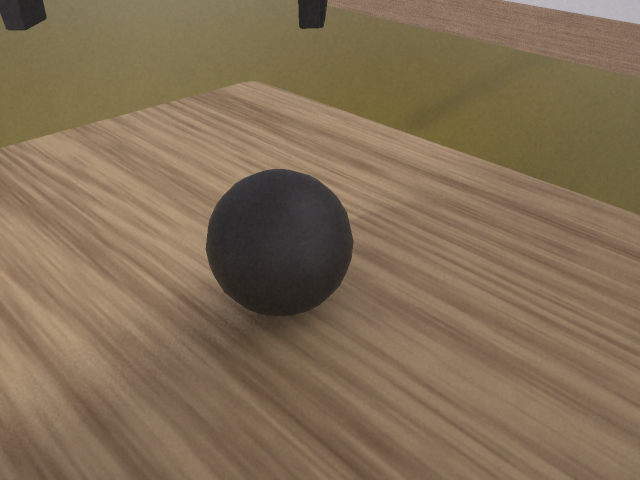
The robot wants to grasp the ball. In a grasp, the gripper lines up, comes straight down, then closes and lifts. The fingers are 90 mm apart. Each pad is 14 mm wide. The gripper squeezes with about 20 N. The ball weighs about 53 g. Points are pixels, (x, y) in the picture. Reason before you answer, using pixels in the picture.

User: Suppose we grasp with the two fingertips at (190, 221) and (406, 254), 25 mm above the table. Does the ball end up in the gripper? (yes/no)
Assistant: Way in: clear.
The fingers overlap it by 30 mm from their tips.
Width at the pads: 54 mm
Once gripped, the pads press on it head-on.
Weight: about 53 g
Center of mass: (279, 242), 9 mm horizontally from the middle of where it's gripped
The pads can hold that.
Answer: yes
